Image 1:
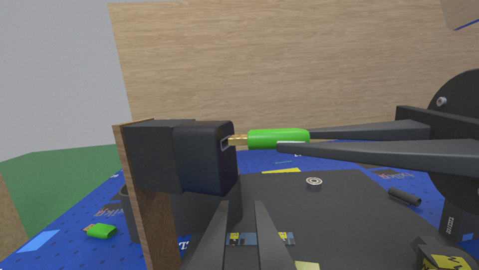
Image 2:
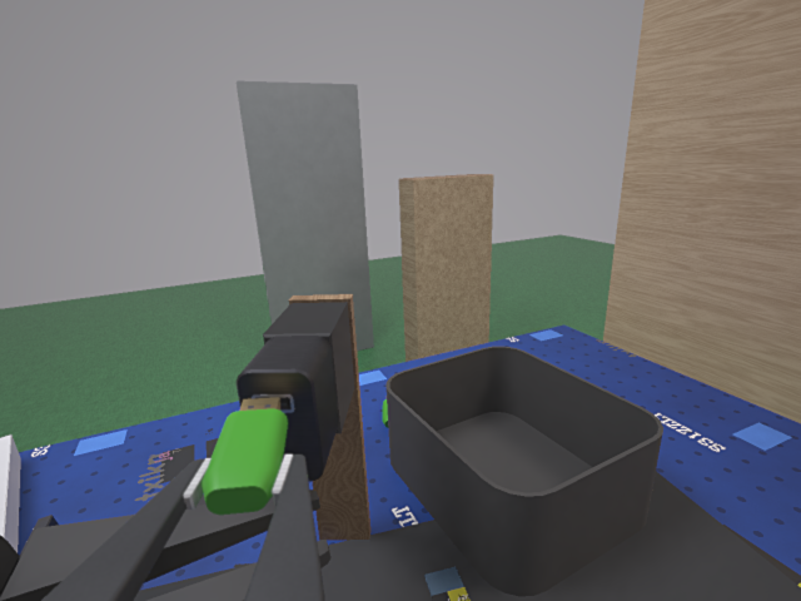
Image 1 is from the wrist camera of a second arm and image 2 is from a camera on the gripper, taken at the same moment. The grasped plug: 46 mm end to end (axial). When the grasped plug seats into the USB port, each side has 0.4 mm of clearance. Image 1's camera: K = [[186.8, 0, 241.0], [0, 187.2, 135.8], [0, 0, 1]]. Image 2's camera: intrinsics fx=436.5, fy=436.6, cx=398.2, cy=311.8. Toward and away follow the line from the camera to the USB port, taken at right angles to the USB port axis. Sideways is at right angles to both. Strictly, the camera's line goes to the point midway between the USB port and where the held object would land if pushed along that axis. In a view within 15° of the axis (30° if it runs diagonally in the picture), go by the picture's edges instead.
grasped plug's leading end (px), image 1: (230, 140)
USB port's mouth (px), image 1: (226, 142)
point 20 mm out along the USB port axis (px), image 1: (255, 143)
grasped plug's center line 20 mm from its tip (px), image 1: (262, 139)
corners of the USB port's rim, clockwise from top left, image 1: (221, 141), (229, 136), (230, 143), (222, 149)
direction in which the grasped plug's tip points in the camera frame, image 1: [-0.98, 0.04, 0.17]
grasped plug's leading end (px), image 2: (262, 403)
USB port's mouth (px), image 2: (273, 403)
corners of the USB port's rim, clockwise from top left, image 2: (254, 397), (289, 397), (291, 410), (256, 410)
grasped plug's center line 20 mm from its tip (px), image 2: (253, 438)
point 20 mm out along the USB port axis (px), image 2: (252, 437)
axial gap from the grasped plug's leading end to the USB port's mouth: 0.0041 m
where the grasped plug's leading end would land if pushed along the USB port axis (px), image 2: (266, 397)
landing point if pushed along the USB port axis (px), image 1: (224, 140)
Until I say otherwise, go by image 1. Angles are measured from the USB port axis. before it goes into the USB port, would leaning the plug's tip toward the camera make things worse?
yes
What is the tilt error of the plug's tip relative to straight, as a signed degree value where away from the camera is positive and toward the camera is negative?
-11.4°
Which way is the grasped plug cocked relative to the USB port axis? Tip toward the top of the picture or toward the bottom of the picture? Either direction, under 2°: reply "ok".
down
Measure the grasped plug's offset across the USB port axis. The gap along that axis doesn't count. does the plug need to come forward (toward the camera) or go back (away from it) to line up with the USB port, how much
back, 2.8 mm
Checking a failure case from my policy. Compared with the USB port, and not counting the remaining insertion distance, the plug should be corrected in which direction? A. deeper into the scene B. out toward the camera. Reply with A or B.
A
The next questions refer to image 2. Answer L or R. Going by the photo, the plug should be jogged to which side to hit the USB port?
R
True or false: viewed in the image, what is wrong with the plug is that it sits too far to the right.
False
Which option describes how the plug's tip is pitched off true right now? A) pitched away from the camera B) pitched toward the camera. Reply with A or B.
A
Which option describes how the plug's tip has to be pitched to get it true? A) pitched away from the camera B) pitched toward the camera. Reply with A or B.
B
